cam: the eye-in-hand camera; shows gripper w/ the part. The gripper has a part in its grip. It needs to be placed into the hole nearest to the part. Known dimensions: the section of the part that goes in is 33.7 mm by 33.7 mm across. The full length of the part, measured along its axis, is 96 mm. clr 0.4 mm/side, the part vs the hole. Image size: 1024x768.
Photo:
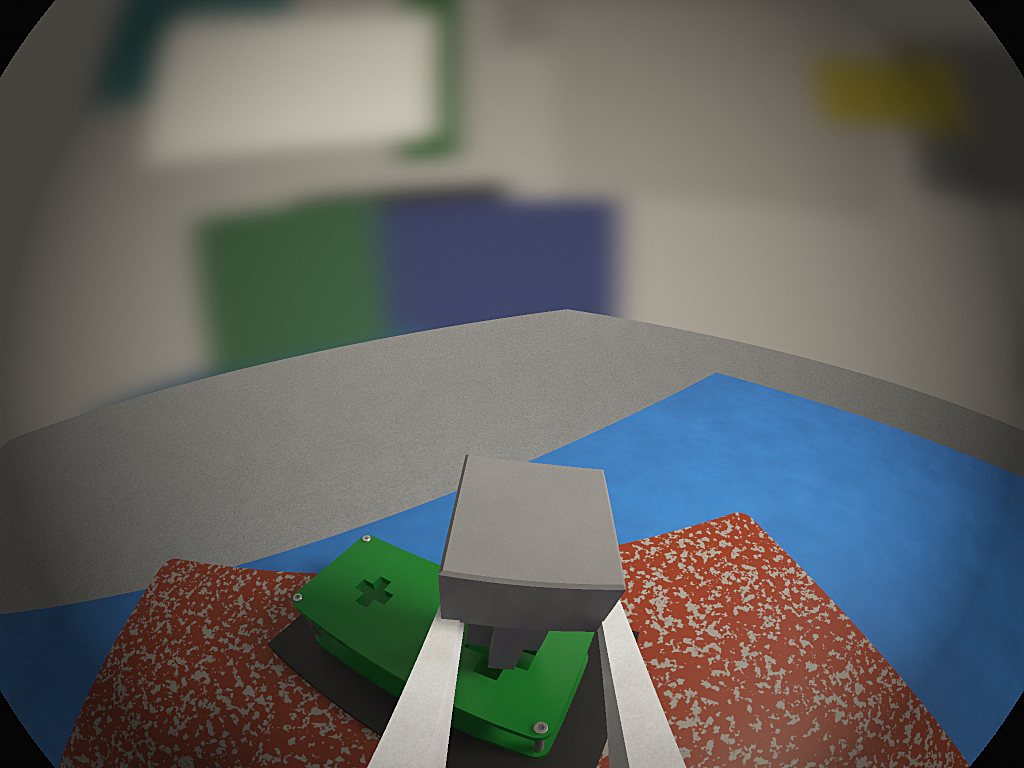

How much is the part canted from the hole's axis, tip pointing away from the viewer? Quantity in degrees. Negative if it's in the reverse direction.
+10.3
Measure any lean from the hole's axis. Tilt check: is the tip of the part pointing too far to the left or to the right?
left
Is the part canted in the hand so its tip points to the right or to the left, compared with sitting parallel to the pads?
Left
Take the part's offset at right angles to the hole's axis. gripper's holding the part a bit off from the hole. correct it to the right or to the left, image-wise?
to the left
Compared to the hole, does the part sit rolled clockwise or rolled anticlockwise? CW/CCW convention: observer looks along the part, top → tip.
Anticlockwise
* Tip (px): [503, 638]
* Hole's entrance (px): [500, 649]
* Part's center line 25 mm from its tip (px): [508, 617]
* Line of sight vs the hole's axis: 29.6°
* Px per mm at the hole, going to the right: 2.0
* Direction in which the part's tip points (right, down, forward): [-0.12, 0.87, 0.48]
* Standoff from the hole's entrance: 11.6 mm
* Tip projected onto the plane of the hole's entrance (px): [504, 649]
